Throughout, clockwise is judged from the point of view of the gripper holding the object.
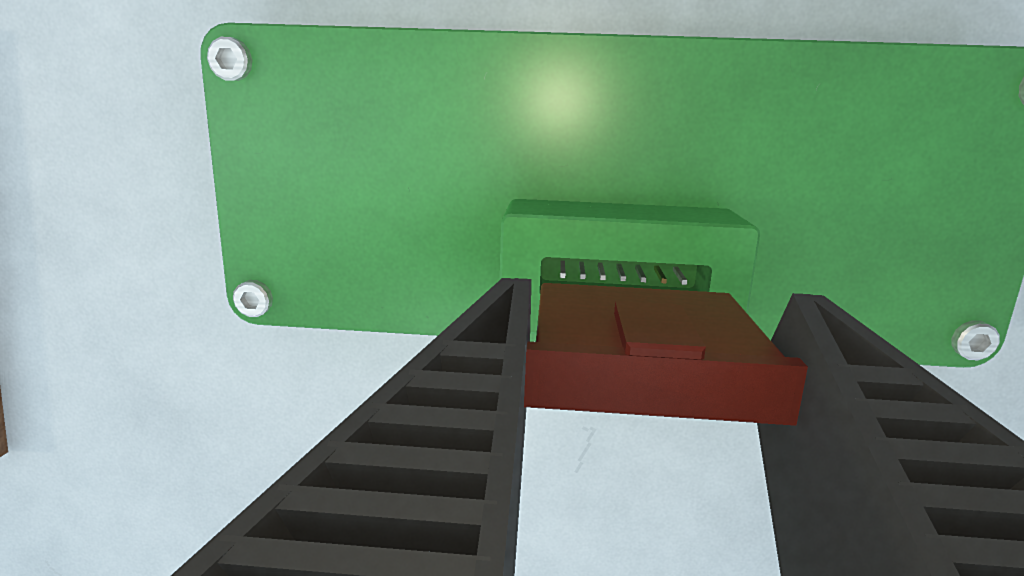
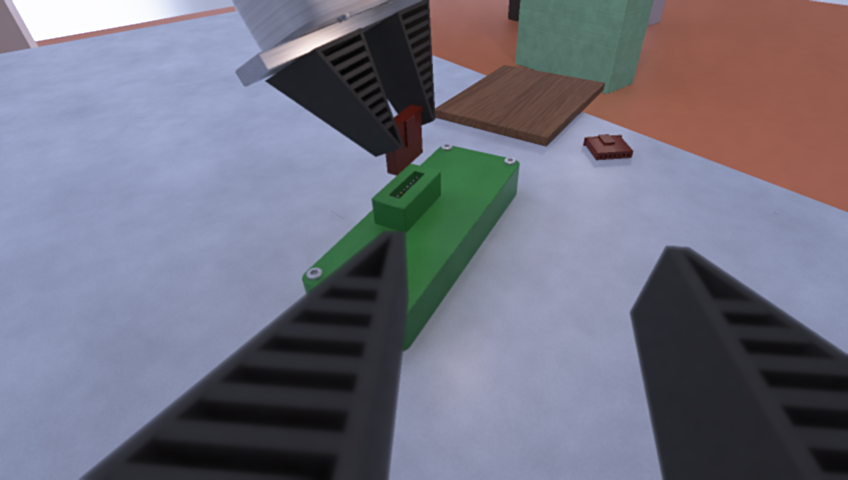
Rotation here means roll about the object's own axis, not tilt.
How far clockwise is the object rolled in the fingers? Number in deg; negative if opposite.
0
